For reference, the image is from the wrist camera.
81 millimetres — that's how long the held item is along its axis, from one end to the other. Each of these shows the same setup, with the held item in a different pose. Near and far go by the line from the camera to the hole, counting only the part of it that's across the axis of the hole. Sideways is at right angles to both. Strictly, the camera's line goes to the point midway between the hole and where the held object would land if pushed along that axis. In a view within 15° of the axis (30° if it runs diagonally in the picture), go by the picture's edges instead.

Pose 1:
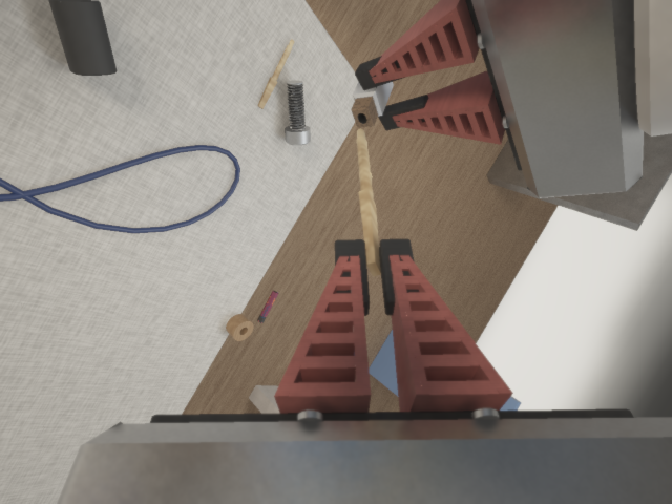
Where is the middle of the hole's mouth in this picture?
(362,118)

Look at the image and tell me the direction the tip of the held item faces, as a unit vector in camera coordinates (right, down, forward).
[-0.01, -0.74, 0.67]

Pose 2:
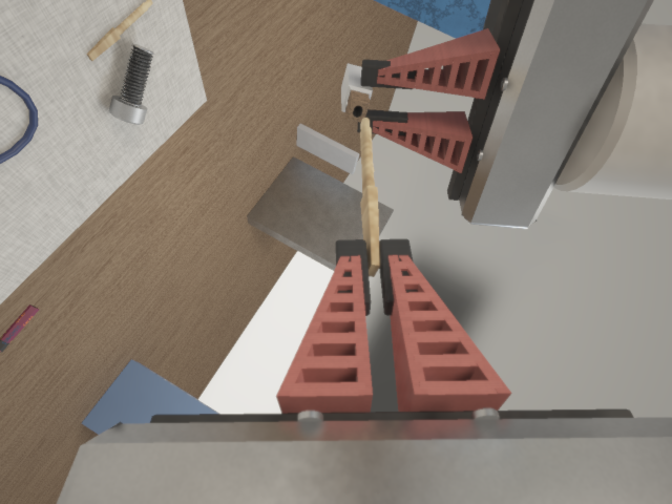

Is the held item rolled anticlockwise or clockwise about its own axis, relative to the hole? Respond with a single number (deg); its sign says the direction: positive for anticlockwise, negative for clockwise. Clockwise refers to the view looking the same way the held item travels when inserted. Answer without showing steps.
1

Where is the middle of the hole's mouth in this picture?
(357,111)

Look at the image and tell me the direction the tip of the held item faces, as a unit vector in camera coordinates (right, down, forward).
[0.02, -0.79, 0.61]

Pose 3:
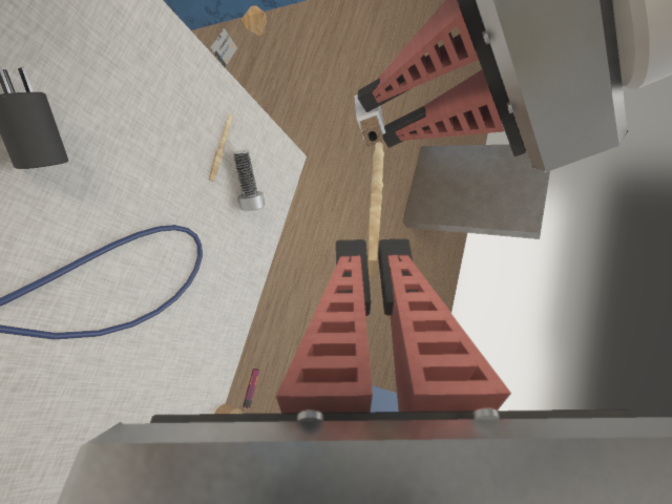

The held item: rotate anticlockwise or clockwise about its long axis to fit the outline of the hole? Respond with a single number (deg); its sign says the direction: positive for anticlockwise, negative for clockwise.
20

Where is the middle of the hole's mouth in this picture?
(372,136)

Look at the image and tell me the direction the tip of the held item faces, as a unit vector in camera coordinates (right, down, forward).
[0.11, -0.67, 0.73]

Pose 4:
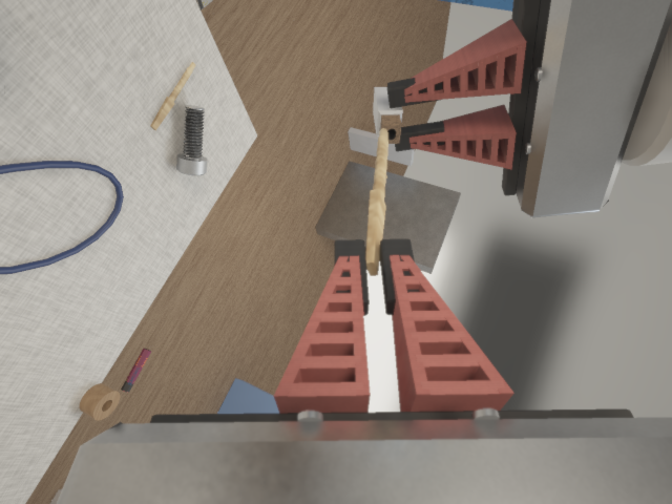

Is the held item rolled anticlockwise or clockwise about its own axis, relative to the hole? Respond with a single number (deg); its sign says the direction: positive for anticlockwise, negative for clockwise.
18

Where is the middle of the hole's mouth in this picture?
(391,134)

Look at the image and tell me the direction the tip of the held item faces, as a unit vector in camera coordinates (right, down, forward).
[0.13, -0.74, 0.66]

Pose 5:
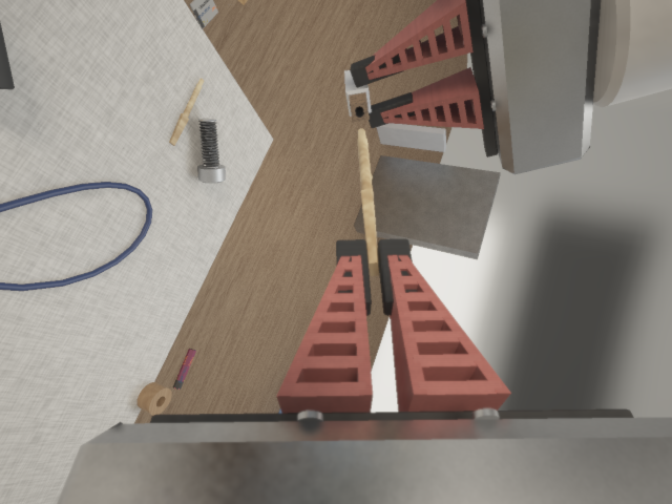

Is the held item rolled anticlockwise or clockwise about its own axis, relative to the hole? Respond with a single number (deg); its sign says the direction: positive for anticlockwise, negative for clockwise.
0

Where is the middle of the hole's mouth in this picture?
(359,112)

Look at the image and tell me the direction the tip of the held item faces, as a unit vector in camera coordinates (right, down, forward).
[0.00, -0.74, 0.67]

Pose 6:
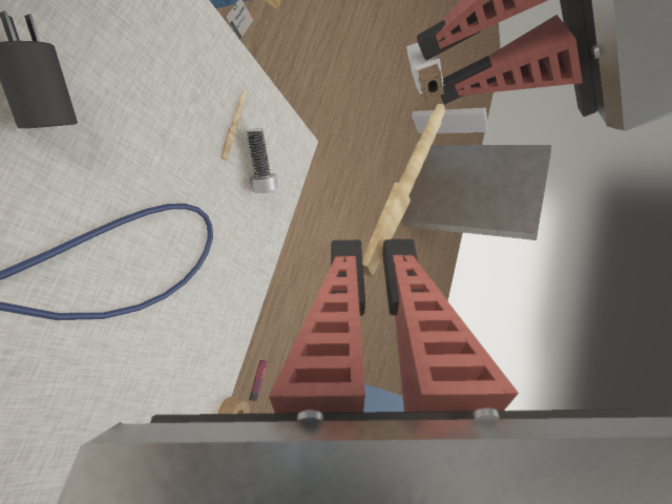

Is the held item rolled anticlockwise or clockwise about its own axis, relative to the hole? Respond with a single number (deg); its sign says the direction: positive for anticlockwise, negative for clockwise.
1

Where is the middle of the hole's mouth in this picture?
(432,86)

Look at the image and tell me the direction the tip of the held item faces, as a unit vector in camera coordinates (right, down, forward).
[0.41, -0.80, 0.43]
